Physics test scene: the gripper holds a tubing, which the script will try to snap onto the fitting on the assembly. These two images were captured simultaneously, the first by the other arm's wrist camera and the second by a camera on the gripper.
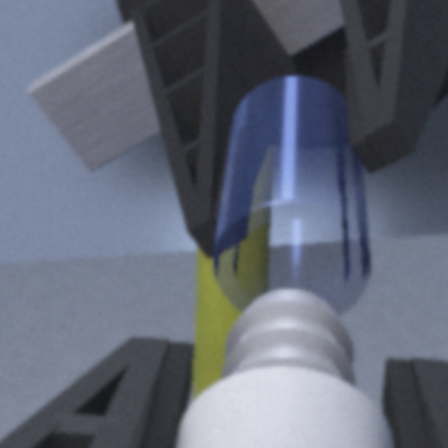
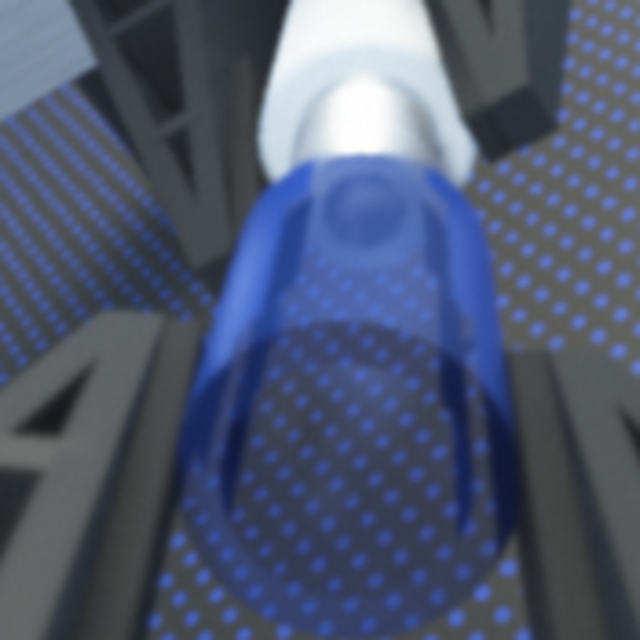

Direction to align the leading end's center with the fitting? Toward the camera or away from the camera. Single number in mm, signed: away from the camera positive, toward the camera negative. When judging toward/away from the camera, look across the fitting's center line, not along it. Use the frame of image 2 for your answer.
0.0

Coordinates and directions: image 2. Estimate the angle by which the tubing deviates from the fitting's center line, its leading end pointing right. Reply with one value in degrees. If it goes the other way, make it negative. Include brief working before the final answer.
Leading end at (364, 268)
20 mm back along its center line: (353, 396)
If it were straight, that would be at (357, 410)
The difference has a component of 5.3 px left
At about 17.92 px/mm, that's 5.3 / 17.92 = 0.3 mm
Its tail end leans asin(0.3 / 20) = 1° that way, so its leading end points right
Answer: 1

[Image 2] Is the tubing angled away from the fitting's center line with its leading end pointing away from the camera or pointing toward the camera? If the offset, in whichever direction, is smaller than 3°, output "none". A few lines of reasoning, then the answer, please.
If it were straight, the tubing would be seen about 23° from end-on
It's seen about 21° from end-on
Its tail end leans 23 - 21 = 2° toward the camera, so its leading end points away from the camera
Answer: none
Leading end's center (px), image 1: (291, 267)
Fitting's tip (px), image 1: (290, 328)
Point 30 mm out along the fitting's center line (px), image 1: (296, 180)
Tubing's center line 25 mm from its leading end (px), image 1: (295, 152)
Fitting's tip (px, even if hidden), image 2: (364, 210)
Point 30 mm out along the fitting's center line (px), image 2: (354, 402)
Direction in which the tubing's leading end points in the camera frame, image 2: [0.09, -0.18, 0.98]
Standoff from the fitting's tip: 10.8 mm
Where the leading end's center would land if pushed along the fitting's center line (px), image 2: (366, 211)
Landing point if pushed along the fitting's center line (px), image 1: (288, 329)
